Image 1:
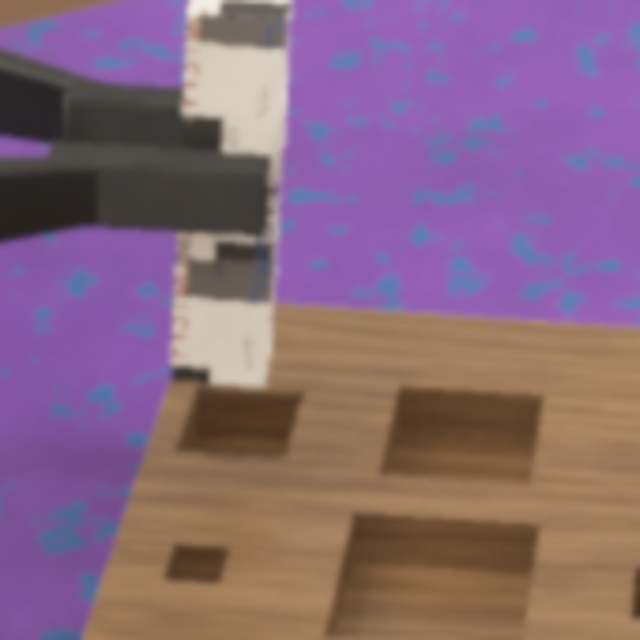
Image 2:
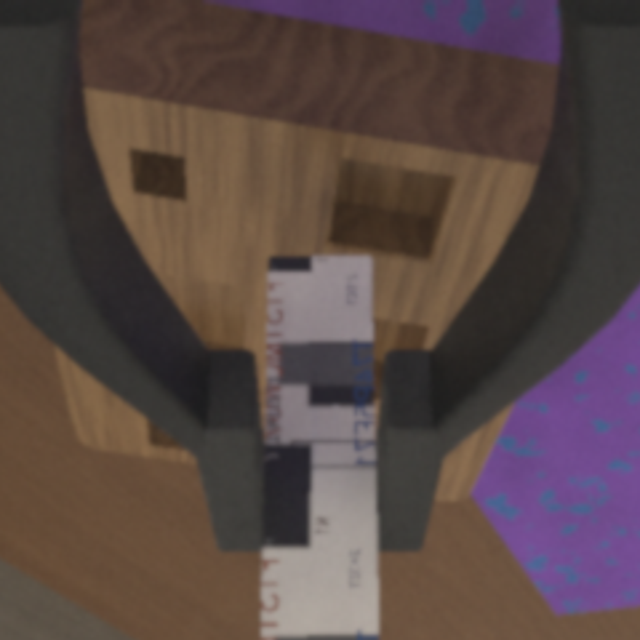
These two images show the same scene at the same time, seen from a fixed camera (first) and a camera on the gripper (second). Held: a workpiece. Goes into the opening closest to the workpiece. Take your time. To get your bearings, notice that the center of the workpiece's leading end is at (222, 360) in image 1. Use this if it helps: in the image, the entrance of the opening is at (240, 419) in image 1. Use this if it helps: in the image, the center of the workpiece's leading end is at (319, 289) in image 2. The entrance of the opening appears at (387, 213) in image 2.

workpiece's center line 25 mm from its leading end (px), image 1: (228, 243)
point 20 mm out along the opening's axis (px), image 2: (378, 296)
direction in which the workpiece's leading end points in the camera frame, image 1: [-0.10, 0.94, 0.33]
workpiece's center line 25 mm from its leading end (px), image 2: (319, 409)

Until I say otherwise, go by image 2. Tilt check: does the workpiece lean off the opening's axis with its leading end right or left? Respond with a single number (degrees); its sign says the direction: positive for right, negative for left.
-6

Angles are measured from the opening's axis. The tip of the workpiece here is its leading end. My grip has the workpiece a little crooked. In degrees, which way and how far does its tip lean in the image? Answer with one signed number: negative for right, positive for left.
6°
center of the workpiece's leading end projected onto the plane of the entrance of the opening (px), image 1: (223, 453)

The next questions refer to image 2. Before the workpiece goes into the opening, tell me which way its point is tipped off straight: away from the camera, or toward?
Toward
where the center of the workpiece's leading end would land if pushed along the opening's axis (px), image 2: (332, 199)

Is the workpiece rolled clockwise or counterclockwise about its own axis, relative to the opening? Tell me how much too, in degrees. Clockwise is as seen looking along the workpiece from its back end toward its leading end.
6° counterclockwise
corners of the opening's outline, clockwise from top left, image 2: (340, 159), (453, 179), (429, 261), (327, 244)

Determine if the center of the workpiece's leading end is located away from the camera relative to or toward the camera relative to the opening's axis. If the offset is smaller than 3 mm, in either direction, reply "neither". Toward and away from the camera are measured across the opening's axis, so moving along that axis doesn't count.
neither

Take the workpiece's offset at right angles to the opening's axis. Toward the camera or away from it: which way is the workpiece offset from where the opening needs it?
Toward
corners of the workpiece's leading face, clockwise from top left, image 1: (179, 335), (272, 340), (265, 386), (170, 382)

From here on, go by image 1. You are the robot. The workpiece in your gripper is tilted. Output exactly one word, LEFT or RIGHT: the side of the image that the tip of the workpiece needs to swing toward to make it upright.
RIGHT

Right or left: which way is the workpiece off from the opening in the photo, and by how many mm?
Left, 3.3 mm

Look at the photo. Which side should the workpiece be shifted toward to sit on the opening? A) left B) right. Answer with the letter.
B
